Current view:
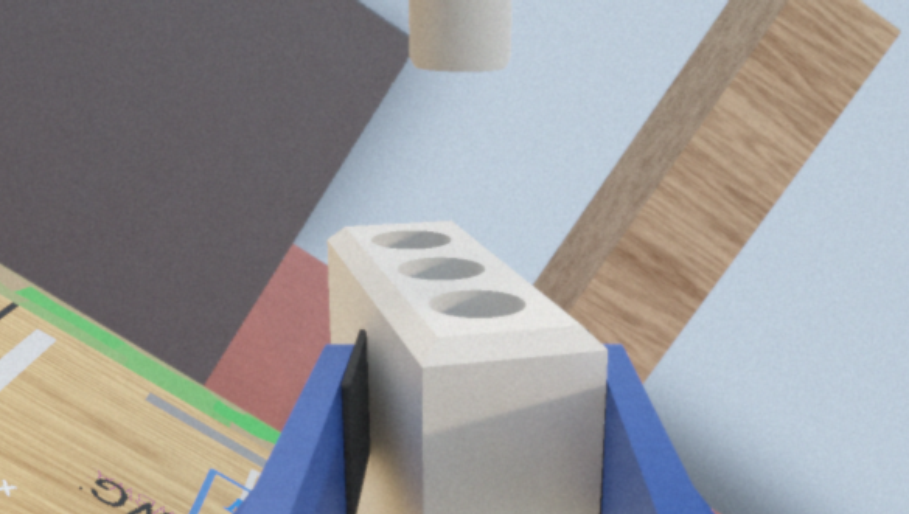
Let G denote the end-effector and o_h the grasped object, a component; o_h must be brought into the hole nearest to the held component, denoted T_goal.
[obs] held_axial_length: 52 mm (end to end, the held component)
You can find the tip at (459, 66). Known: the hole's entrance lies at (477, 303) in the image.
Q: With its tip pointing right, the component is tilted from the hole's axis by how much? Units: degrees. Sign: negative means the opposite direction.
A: 0

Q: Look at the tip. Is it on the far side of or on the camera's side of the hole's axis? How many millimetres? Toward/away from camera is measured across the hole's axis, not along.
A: camera's side, 4 mm

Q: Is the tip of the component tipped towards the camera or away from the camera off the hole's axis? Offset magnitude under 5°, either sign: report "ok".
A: ok

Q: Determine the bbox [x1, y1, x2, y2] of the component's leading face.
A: [414, 61, 505, 72]

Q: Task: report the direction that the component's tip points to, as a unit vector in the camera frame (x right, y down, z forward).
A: [-0.02, 0.93, 0.36]

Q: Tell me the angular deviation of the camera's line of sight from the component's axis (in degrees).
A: 84°

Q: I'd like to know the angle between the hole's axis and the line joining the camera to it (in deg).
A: 73°

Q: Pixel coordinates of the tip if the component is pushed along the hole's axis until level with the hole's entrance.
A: (458, 314)
